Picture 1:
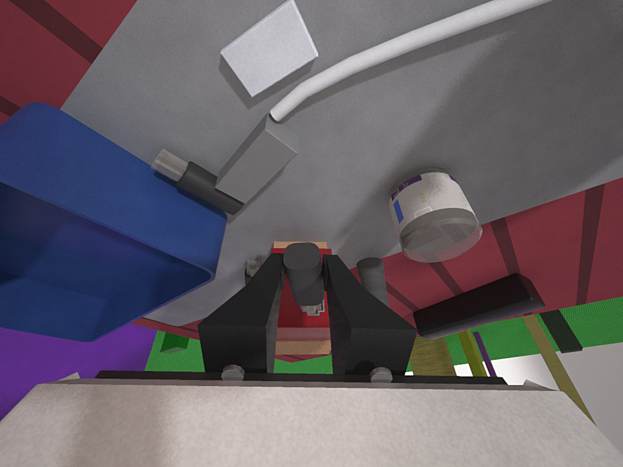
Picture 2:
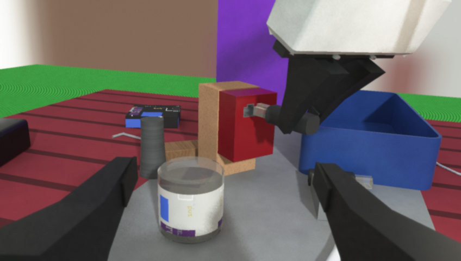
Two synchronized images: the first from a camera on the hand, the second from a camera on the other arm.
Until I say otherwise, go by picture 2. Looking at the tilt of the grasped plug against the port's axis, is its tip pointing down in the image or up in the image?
Down

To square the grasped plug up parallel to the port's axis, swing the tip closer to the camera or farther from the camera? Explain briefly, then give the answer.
Tip at [258, 109]
50 mm back along its center line: [308, 124]
If it were straight, that would be at [302, 125]
The difference has a component of 6.1 px farther from the camera
At about 0.96 px/mm, that's 6.1 / 0.96 = 6.4 mm
Its tail end leans asin(6.4 / 50) = 7° that way, so its tip points closer to the camera
Final answer: Farther
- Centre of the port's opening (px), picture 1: [313, 305]
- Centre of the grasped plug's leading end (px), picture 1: [311, 304]
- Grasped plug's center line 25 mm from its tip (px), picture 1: [307, 285]
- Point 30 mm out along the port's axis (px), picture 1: [317, 283]
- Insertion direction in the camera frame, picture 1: [-0.05, 0.61, 0.79]
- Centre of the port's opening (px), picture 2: [250, 111]
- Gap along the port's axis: 8.2 mm
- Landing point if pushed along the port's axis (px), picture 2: [252, 107]
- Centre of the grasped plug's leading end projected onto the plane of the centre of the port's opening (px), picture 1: [310, 309]

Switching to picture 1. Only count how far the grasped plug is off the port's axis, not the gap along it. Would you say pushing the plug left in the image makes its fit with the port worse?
Yes

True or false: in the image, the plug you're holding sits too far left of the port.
True

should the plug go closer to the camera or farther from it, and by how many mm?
farther from the camera, 3.3 mm
